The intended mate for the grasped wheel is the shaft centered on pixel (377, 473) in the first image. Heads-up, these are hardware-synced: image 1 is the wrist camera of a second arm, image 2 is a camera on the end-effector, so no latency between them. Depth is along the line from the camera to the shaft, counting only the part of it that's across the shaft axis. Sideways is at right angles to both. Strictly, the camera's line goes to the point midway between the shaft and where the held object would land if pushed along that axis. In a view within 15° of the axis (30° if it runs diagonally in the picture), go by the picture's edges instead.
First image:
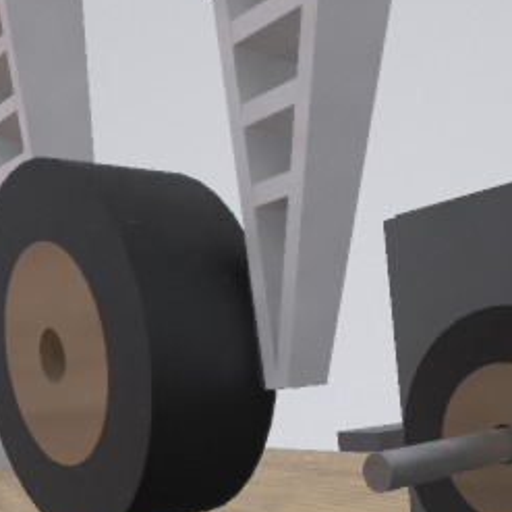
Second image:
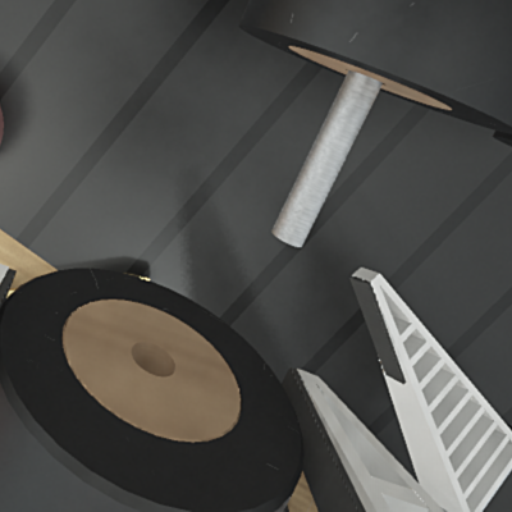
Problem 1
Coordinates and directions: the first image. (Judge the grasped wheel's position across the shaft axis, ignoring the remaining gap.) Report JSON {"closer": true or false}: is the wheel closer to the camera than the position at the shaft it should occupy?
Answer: {"closer": false}
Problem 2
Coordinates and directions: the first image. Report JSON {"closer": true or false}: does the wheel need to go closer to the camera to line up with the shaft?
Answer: {"closer": true}
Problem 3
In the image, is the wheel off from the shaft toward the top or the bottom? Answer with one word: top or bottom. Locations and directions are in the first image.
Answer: top
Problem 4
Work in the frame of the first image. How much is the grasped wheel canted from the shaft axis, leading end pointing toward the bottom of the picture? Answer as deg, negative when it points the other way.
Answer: 0
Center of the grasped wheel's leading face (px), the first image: [176, 349]
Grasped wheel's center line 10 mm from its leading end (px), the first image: [112, 353]
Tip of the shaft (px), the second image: [286, 238]
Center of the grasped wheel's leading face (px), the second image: [153, 358]
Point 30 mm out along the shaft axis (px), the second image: [221, 371]
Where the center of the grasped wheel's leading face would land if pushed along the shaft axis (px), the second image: [202, 251]
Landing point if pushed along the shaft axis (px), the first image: [275, 343]
